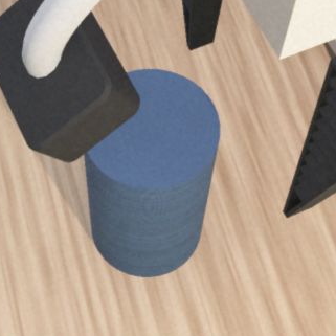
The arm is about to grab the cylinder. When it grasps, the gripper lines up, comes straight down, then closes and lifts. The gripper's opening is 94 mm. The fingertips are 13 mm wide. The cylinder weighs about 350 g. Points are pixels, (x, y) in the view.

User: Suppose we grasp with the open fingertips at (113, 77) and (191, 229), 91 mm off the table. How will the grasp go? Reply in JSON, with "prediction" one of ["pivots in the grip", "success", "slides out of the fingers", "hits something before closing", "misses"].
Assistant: {"prediction": "success"}
